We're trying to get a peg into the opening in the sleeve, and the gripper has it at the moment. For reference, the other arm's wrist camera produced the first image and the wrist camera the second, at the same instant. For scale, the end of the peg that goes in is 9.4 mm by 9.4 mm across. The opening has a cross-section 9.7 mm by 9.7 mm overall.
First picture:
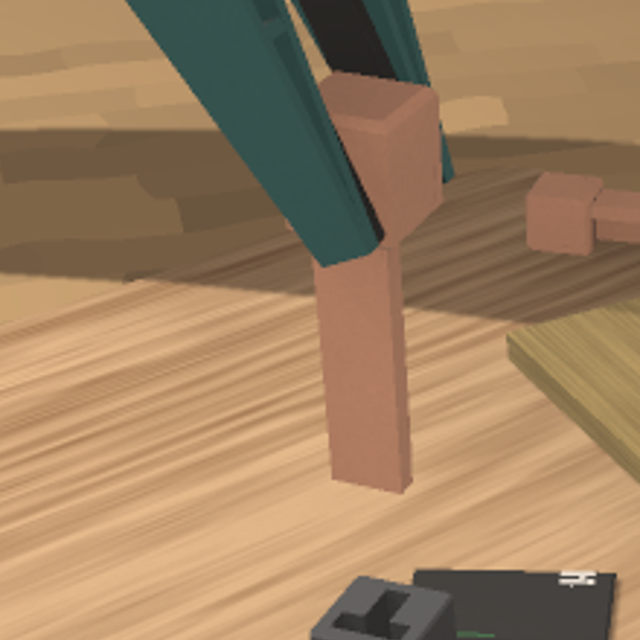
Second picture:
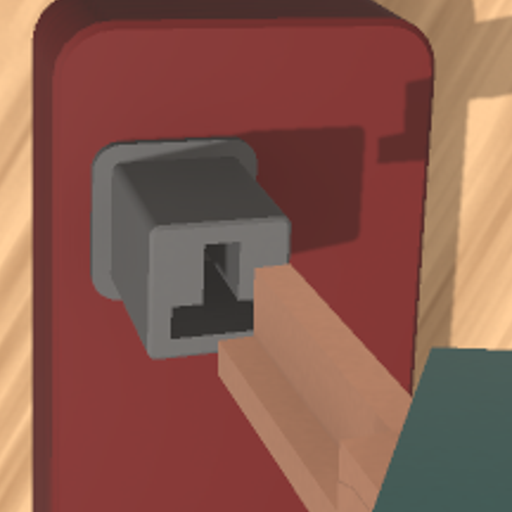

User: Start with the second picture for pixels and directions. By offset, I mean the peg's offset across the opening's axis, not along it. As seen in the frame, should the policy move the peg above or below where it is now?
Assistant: Below
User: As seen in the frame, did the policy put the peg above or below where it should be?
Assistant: Above
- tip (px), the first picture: (383, 467)
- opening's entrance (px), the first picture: (381, 612)
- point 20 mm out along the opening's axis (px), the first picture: (366, 479)
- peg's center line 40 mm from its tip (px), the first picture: (362, 164)
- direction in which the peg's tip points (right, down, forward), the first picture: [-0.04, 0.81, 0.58]
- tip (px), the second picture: (271, 316)
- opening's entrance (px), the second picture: (221, 289)
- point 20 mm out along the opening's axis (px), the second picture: (276, 375)
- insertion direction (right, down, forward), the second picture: [-0.43, -0.26, 0.87]
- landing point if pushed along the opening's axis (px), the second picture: (219, 241)
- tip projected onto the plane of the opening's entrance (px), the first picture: (397, 590)
